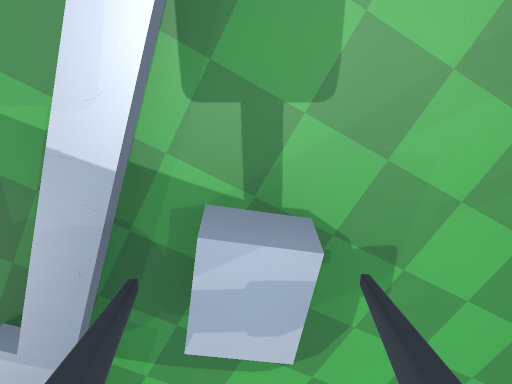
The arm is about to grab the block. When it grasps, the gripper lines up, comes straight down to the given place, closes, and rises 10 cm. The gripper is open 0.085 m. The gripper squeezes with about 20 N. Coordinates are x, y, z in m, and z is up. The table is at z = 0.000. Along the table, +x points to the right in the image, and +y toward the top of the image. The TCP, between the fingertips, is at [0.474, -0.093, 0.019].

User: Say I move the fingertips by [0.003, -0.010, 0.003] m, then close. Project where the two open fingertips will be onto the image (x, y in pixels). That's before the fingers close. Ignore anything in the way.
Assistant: [146, 310] and [366, 305]

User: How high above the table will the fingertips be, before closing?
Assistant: 0.021 m

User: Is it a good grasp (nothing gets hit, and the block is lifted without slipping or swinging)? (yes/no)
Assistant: yes
